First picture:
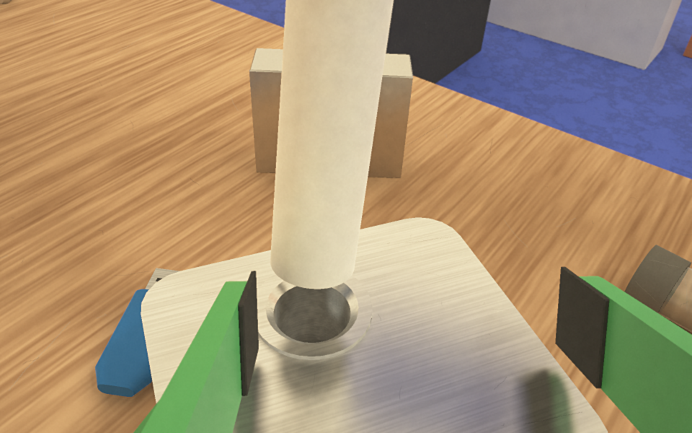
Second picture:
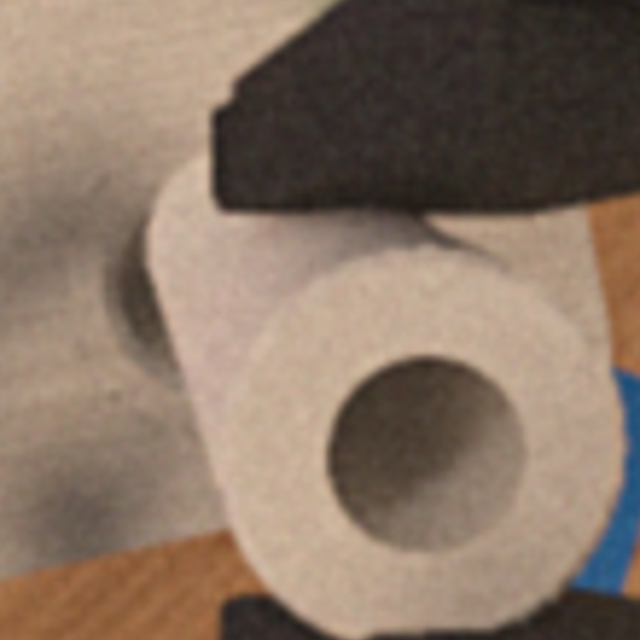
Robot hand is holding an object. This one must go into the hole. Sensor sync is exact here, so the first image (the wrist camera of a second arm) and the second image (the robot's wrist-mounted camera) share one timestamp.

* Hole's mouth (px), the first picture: (312, 306)
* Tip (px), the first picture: (312, 263)
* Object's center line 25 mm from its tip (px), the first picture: (322, 170)
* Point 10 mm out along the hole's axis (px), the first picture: (312, 280)
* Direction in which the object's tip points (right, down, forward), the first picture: [-0.11, 0.86, 0.50]
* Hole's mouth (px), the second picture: (217, 283)
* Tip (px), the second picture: (252, 246)
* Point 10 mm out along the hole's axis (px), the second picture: (233, 278)
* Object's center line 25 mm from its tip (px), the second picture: (274, 273)
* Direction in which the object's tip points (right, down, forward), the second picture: [-0.15, -0.17, 0.98]
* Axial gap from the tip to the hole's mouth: 19 mm
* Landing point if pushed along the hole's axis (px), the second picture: (219, 258)
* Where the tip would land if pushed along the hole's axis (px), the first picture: (312, 314)

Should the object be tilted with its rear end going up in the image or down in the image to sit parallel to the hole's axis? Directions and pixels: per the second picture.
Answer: Up

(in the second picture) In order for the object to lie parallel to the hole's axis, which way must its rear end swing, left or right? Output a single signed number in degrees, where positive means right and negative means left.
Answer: 6

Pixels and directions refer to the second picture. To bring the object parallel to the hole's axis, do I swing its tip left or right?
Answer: Left

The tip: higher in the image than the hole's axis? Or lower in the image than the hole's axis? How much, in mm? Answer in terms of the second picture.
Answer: 3 mm higher

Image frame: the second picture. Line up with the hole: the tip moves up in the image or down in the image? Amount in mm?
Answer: 3 mm down

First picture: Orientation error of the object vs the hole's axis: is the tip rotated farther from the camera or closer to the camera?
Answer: Closer

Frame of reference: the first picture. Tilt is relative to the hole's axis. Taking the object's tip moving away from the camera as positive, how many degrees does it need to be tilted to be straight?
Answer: 10°
